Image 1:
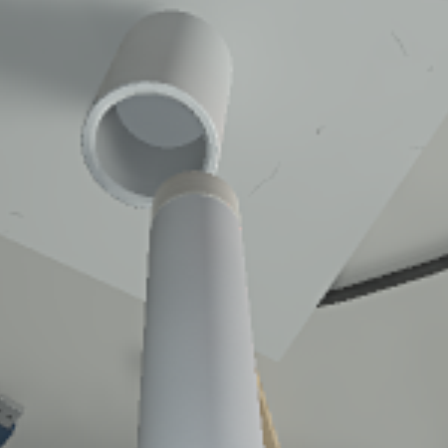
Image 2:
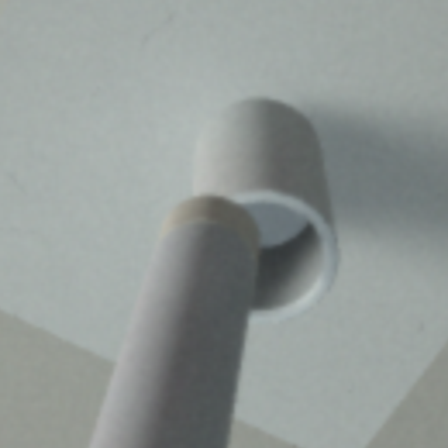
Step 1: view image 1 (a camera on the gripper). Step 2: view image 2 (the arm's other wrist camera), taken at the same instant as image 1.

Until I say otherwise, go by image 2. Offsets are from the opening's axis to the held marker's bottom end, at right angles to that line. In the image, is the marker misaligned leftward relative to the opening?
Yes
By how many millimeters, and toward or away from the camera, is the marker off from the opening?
9.0 mm toward the camera.
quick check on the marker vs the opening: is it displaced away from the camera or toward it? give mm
toward the camera, 9.0 mm
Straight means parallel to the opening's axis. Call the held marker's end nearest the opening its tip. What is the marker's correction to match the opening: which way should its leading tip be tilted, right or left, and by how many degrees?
Left, 5 degrees
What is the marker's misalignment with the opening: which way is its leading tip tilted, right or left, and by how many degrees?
Right, 5 degrees
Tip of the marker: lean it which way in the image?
Left
